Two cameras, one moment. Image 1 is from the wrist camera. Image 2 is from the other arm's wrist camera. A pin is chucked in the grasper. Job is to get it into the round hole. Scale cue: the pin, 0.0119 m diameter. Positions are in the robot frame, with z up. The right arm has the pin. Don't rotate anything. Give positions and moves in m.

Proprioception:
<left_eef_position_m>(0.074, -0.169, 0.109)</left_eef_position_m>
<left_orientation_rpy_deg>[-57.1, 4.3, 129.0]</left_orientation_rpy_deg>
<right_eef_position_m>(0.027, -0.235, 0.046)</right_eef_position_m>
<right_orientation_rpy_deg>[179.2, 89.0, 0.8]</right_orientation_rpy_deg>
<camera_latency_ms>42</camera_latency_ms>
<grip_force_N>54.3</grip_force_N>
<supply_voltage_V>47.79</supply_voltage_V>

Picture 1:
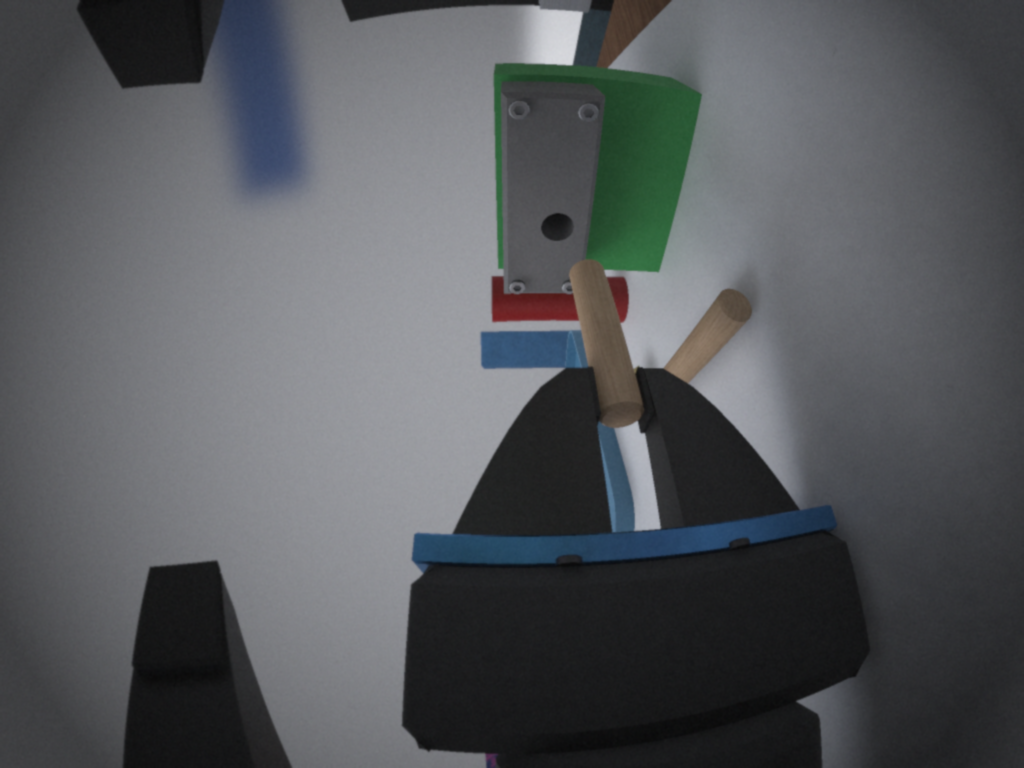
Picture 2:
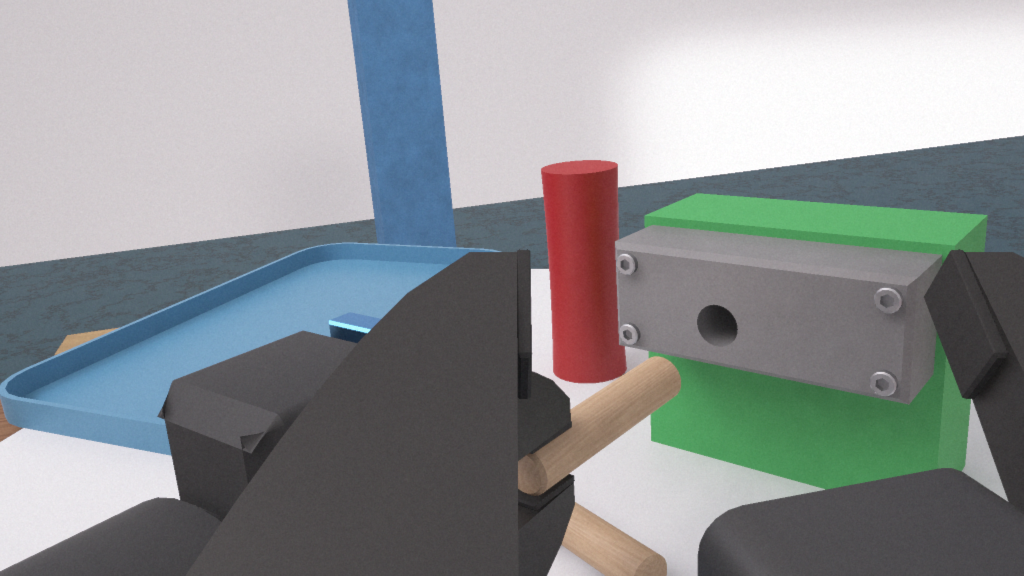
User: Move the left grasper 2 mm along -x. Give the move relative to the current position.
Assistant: (-0.002, 0.000, 0.000)
